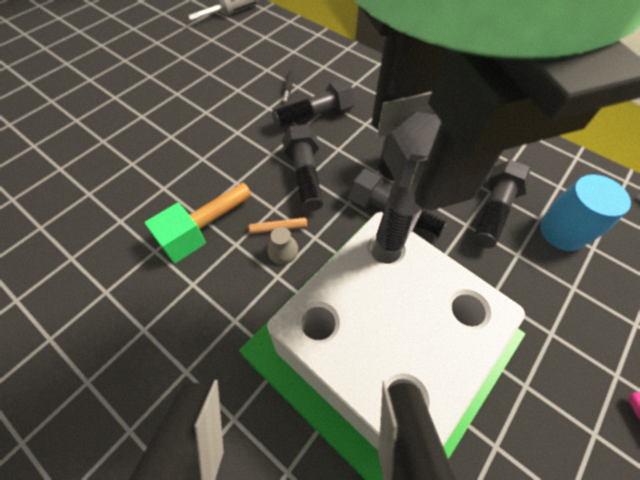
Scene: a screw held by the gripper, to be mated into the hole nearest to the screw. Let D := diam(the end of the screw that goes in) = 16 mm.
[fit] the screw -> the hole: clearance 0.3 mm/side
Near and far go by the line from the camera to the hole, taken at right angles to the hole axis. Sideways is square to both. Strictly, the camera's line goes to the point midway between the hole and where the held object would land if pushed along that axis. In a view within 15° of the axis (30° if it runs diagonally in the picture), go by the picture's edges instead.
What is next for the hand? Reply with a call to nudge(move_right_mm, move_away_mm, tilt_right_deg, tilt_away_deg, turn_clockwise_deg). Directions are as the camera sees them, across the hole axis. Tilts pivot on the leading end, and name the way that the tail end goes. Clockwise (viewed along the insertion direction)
nudge(-0.5, -1.9, -2, -1, 0)
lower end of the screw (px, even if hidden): (390, 239)
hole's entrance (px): (386, 248)
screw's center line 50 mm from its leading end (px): (416, 174)
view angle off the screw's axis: 34°
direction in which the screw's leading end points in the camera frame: [-0.04, 0.52, 0.85]
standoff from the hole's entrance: 6.2 mm
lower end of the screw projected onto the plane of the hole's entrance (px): (388, 245)
